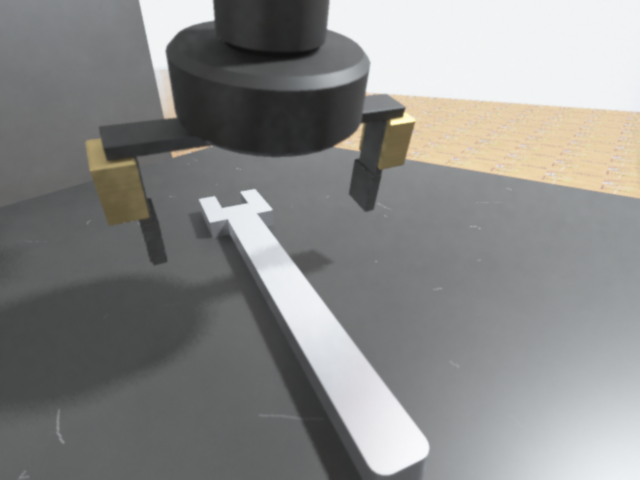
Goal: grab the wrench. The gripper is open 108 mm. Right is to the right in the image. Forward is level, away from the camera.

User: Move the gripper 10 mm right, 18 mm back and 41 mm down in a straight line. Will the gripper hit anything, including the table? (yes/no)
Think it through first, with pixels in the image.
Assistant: Path of the gripper's tip: [269, 223] to [292, 306]
Height above the table: 34 mm to -7 mm
After 37 mm, a finger hits the table at [177, 341].
Answer: yes
